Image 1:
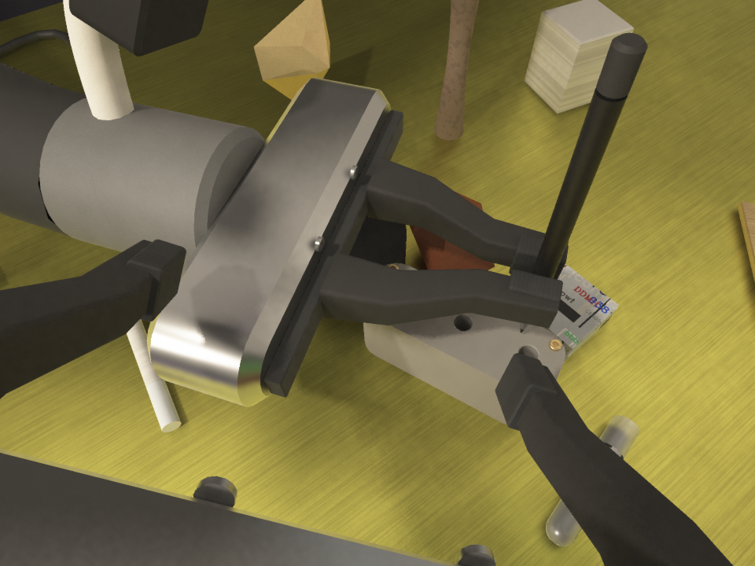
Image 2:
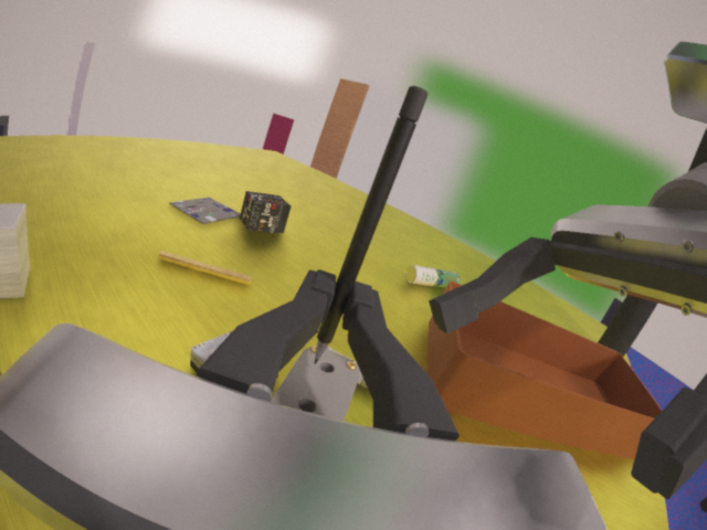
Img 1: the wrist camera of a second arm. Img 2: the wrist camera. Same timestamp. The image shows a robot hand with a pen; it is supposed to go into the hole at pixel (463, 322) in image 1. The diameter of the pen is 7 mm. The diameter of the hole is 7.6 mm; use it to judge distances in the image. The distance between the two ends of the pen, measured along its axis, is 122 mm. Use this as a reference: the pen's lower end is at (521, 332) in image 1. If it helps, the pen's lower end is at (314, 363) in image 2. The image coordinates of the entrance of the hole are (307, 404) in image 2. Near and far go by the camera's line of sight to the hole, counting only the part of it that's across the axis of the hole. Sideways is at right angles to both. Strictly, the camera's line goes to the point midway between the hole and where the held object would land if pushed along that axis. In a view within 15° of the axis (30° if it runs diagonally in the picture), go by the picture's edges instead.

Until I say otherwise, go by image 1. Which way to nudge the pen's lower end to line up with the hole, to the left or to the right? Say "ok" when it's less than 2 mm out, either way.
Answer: left
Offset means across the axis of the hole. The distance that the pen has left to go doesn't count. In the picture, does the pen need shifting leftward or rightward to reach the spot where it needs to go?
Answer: It needs shifting leftward.
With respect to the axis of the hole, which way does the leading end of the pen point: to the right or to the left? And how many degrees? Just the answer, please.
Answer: right, 2.1°
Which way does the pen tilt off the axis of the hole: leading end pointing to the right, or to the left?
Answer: right
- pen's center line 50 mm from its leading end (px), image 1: (549, 256)
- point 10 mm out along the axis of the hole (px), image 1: (466, 309)
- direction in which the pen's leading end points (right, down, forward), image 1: [0.05, 0.56, 0.83]
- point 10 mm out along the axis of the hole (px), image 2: (313, 389)
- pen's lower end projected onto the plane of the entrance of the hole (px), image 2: (312, 369)
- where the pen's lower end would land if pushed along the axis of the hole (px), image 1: (519, 336)
